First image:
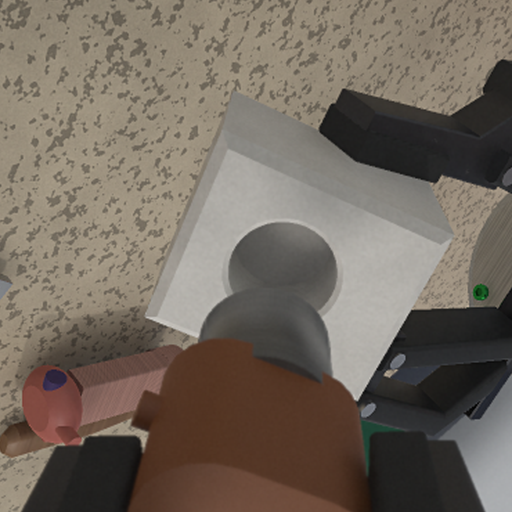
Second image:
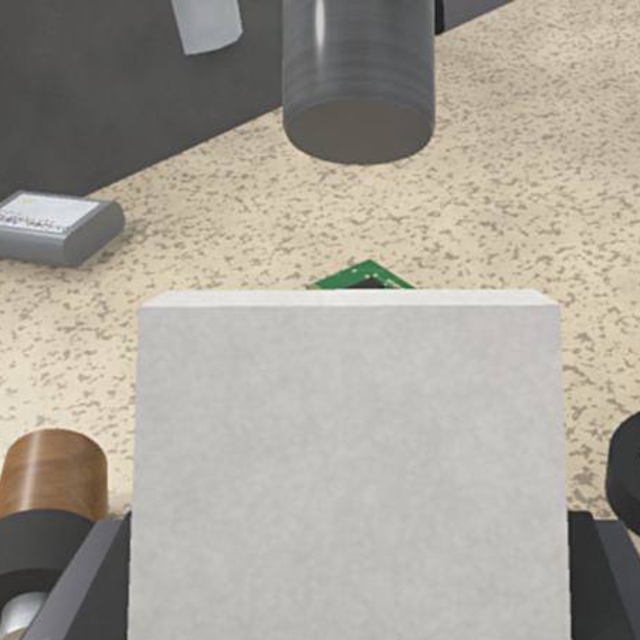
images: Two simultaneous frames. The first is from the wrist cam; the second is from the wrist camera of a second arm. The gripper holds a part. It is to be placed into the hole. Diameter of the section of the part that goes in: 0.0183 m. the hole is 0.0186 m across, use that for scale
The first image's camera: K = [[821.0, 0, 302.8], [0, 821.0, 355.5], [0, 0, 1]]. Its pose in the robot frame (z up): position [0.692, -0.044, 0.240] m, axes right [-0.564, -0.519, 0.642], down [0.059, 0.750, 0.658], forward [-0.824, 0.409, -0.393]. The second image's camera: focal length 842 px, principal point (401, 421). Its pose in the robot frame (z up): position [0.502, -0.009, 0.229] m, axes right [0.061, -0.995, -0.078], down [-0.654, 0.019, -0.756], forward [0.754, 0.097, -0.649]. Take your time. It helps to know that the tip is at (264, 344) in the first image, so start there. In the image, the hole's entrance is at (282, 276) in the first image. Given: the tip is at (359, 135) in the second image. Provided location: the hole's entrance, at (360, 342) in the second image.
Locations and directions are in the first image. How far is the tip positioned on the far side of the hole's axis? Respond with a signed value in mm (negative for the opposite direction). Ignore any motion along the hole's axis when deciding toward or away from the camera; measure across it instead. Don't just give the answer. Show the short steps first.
The first image: tip at (264, 344), hole at (282, 276)
The second image: tip at (359, 135), hole at (360, 342)
Let g be the gap along the axis, d the offset away from the first image's camera, and s the offset to the right in the first image
s ≈ -2.4 mm
In the first image it looks 9.6 mm out along the axis: 0.4 g + 0.92 d + 0.02 s = 9.6
In the second image it looks 24.7 mm out along the axis: 0.98 g + 0.07 d + 0.2 s = 24.7
Solving: g = 25.7 mm, d = -0.7 mm
Answer: -0.7
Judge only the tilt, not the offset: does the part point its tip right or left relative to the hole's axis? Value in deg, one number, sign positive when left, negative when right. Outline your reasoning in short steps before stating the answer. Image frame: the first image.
Tip at (264, 344)
30 mm back along its center line: (257, 475)
If it were straight, that would be at (257, 475)
The difference has a component of 0.2 px left
At about 9.24 px/mm, that's 0.2 / 9.24 = 0.0 mm
Its back end leans asin(0.0 / 30) = 0° that way
Answer: 0
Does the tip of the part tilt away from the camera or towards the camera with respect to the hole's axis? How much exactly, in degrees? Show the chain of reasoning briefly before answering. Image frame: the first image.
If it were straight, the part would be seen about 28° from end-on
It's seen about 28° from end-on
Its back end leans 28 - 28 = 0°
Answer: 0°
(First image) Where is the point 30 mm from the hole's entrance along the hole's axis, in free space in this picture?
(281, 364)
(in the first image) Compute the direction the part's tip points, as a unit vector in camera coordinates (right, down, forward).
[-0.01, -0.49, 0.87]
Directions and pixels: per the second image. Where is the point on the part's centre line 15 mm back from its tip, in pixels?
(359, 17)
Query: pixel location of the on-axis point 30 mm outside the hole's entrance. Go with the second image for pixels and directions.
(360, 91)
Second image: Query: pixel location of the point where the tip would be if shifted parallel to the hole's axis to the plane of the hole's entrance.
(359, 346)
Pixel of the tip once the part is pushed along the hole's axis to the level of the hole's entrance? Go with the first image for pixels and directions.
(268, 271)
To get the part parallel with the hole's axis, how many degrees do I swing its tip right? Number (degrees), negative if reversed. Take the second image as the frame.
0
